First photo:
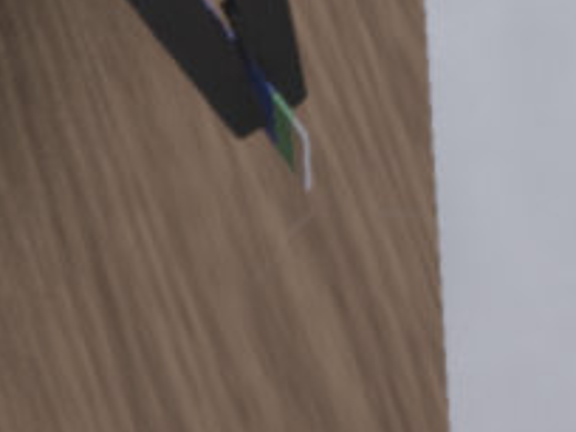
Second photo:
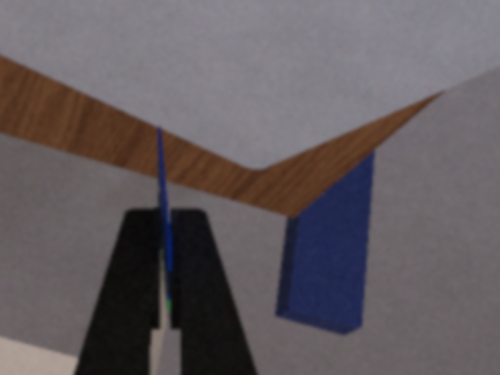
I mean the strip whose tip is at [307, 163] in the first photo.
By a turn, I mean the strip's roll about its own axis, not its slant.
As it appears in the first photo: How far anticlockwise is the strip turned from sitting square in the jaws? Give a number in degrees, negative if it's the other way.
-4.8
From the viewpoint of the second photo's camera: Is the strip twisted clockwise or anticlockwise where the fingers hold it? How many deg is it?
4.8 degrees anticlockwise
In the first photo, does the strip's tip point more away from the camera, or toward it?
toward
